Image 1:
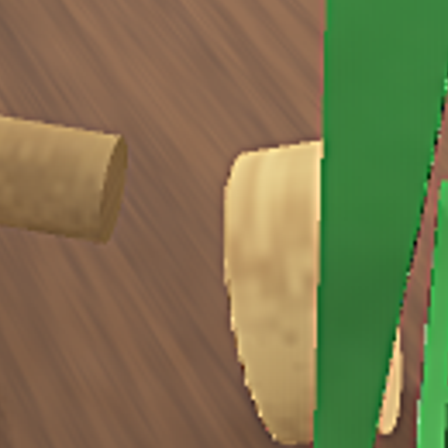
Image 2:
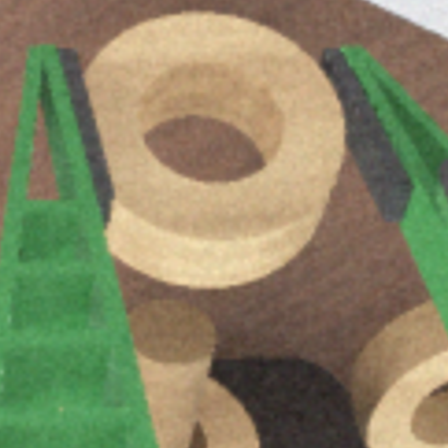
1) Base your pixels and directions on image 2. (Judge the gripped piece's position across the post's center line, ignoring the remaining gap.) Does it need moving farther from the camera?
No.

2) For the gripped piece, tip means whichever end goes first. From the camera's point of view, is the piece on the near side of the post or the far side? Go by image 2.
The far side.

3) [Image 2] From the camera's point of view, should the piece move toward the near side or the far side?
Toward the near side.

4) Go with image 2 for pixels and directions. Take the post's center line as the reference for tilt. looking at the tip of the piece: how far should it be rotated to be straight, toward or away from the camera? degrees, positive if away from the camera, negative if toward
-20°

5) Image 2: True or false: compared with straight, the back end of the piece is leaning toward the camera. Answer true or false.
true
